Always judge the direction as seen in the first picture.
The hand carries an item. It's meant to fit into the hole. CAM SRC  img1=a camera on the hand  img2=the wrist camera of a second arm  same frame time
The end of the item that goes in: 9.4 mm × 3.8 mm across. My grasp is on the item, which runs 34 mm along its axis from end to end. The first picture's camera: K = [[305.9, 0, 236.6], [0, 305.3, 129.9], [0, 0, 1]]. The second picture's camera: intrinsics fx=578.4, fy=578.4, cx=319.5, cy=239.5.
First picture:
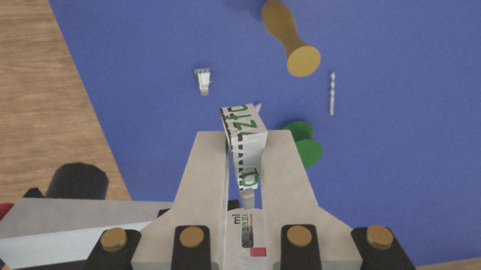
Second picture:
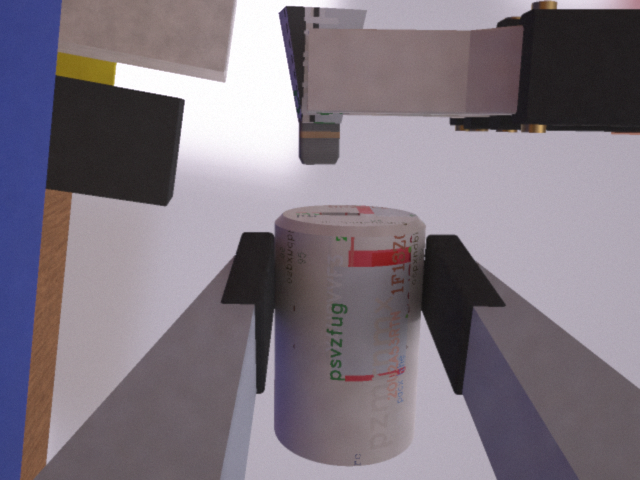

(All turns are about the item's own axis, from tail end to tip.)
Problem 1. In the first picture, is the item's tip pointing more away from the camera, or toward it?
away

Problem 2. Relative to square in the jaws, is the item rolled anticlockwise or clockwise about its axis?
anticlockwise

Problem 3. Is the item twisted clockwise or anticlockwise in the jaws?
anticlockwise
